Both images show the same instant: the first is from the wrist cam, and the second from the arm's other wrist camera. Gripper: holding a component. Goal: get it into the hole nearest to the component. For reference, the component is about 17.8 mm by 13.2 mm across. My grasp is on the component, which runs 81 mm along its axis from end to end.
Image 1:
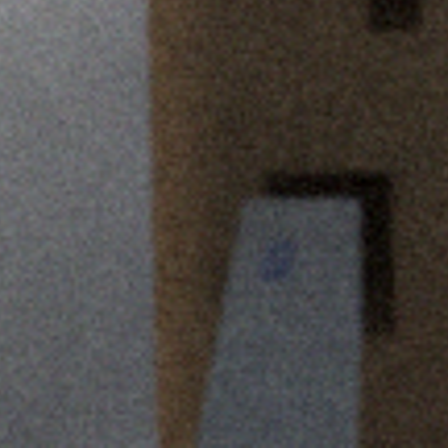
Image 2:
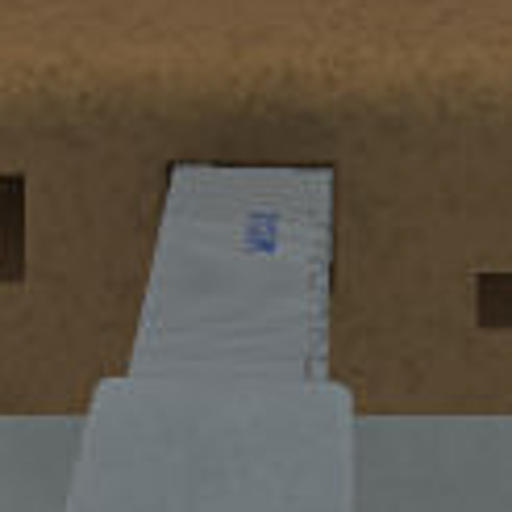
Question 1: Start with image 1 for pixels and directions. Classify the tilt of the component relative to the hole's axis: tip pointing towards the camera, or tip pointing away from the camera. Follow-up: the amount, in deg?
0 degrees
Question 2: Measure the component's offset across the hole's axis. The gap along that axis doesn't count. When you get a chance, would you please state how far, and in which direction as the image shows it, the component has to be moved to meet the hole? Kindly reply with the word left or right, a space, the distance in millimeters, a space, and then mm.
right 3.1 mm
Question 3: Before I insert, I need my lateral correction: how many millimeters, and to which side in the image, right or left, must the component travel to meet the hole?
3.1 mm, right
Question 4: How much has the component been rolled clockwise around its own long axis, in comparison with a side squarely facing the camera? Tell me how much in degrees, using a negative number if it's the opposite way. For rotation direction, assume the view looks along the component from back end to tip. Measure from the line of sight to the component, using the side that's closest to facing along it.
-6
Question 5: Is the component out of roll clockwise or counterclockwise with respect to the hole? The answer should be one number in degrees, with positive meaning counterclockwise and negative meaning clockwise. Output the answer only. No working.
-1
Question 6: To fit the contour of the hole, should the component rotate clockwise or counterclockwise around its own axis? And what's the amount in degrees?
1 degree counterclockwise
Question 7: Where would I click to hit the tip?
[302, 275]
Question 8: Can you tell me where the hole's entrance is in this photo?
[330, 257]
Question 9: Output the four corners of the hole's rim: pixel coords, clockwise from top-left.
[265, 176], [391, 174], [395, 338], [269, 341]
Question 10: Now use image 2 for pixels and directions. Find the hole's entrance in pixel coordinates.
[248, 229]
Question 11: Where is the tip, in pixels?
[252, 226]
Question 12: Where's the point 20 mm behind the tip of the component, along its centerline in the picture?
[240, 321]
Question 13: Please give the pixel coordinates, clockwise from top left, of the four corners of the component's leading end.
[174, 165], [332, 169], [329, 287], [172, 283]
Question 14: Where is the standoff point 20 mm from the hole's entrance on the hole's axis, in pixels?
[238, 323]
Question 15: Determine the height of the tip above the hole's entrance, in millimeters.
5.4
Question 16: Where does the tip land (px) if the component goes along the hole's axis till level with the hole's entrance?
[254, 203]
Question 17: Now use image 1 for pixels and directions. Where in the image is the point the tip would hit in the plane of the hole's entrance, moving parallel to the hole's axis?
[304, 252]
